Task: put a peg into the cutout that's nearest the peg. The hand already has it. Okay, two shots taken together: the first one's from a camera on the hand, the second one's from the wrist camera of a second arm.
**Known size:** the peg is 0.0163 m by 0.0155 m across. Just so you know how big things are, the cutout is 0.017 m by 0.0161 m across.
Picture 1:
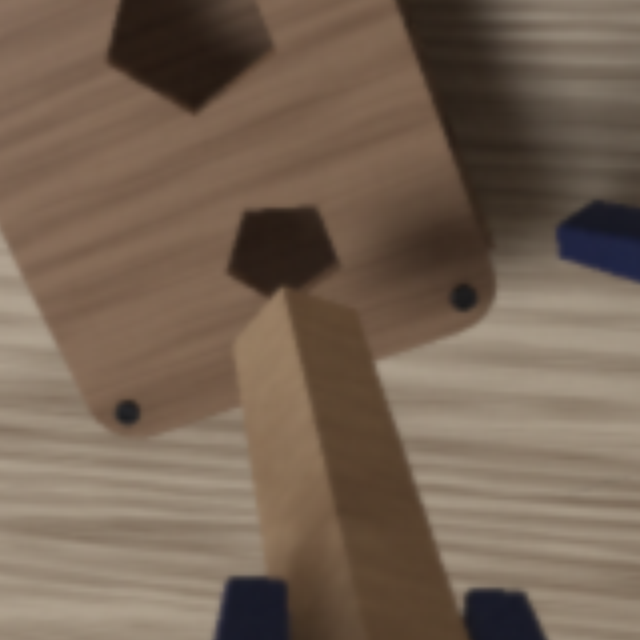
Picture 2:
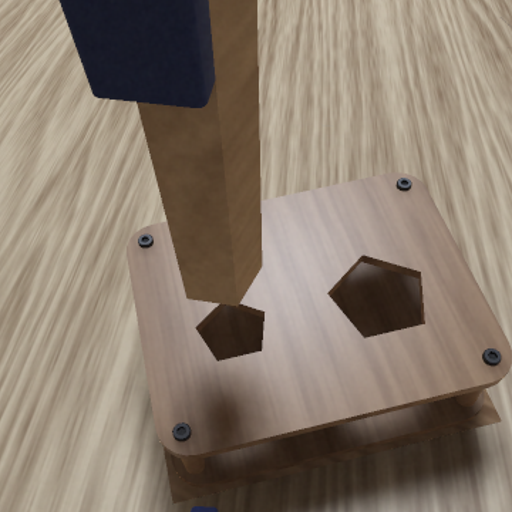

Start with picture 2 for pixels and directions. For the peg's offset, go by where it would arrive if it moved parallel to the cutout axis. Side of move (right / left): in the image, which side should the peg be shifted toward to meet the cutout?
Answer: Right
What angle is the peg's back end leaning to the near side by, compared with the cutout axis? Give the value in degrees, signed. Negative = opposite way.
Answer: 4
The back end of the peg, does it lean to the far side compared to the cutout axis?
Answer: No
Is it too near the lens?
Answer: Yes
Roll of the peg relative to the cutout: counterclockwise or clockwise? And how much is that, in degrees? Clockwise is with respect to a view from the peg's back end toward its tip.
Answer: Clockwise, 24 degrees
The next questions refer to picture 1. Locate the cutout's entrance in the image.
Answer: [282, 253]
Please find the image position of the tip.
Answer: [299, 344]
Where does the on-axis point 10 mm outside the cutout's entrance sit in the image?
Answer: [285, 285]
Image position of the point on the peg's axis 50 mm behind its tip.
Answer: [360, 593]
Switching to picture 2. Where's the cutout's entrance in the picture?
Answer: [232, 329]
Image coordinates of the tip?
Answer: [219, 272]
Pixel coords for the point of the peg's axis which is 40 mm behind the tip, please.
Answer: [198, 125]
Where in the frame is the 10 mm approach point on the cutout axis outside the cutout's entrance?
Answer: [229, 307]
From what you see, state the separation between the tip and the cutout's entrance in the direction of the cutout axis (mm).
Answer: 25 mm
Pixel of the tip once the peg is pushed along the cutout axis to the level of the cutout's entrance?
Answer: [229, 334]
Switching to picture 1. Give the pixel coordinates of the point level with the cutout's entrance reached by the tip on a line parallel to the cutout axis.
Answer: [291, 257]
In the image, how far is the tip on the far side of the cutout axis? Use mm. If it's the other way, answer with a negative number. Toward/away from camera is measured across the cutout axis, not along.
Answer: 1
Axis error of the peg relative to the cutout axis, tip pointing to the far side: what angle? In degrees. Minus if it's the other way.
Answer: 1
